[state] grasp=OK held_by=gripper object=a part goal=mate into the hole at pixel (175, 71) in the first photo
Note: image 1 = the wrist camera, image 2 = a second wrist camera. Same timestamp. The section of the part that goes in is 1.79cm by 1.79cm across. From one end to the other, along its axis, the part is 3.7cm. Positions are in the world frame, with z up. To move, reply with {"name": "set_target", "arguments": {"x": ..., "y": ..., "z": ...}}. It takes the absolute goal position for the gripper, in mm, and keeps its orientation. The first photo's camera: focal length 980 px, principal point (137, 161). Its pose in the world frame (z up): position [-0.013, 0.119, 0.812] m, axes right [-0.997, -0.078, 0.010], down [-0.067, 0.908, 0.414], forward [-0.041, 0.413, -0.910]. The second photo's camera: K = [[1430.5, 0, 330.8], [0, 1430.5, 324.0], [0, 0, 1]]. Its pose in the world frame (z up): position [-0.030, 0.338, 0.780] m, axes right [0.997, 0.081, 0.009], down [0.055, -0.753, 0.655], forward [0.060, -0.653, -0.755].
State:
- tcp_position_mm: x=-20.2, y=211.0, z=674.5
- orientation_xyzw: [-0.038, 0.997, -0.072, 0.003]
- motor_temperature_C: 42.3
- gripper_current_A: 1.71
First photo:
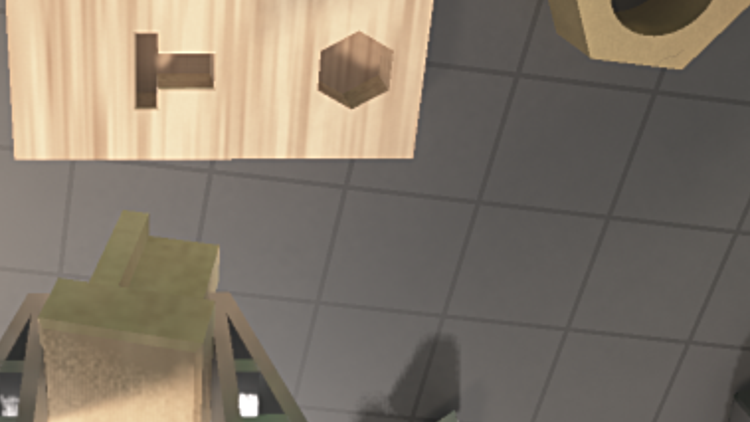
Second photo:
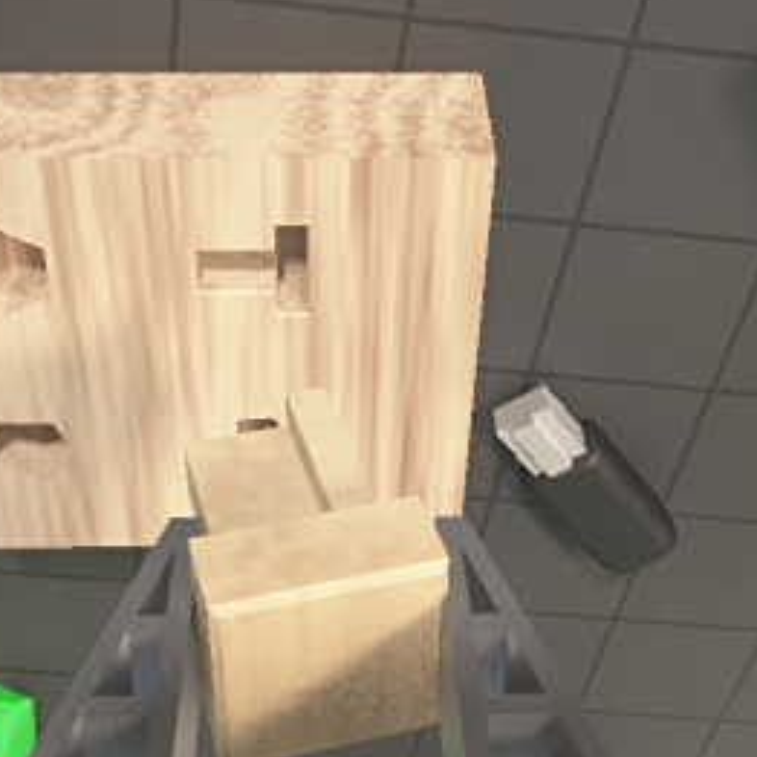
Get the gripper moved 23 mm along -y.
{"name": "set_target", "arguments": {"x": -20.2, "y": 188.0, "z": 674.5}}

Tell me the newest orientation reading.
[-0.038, 0.997, -0.072, 0.003]

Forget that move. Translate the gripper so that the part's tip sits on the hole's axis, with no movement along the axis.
{"name": "set_target", "arguments": {"x": -21.8, "y": 194.9, "z": 674.5}}
